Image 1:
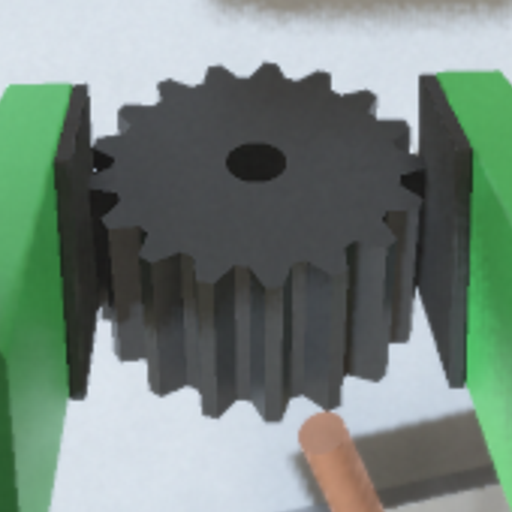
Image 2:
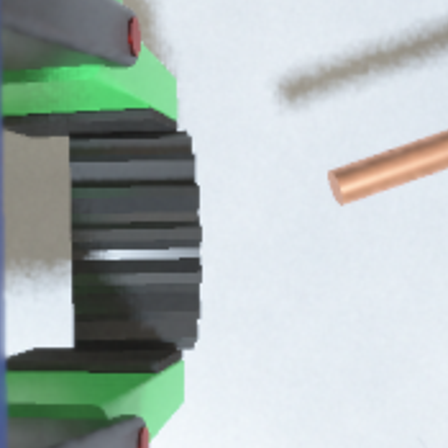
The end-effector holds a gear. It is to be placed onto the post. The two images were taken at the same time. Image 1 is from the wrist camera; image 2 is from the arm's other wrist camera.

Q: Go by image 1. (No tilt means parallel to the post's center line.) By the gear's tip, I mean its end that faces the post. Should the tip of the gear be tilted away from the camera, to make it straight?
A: No

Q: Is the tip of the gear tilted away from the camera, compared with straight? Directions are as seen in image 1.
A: Yes

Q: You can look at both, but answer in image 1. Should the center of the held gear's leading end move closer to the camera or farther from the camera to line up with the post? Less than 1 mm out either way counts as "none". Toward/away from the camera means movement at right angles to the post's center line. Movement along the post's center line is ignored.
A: none

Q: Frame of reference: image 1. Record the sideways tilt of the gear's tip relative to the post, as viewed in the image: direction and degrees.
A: Left, 17°

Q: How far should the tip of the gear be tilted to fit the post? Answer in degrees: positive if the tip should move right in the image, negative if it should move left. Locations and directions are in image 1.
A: +17°
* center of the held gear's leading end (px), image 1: [257, 293]
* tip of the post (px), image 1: [321, 432]
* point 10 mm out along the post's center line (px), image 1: [296, 377]
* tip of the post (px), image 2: [335, 188]
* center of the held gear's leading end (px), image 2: [189, 239]
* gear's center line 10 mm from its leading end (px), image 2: [123, 240]
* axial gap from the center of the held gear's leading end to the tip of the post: 23.9 mm
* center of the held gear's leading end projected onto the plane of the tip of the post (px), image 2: [335, 188]
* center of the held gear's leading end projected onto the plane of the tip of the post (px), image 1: [321, 432]

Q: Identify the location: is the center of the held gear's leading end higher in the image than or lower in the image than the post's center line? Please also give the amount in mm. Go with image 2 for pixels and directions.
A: 0.0 mm
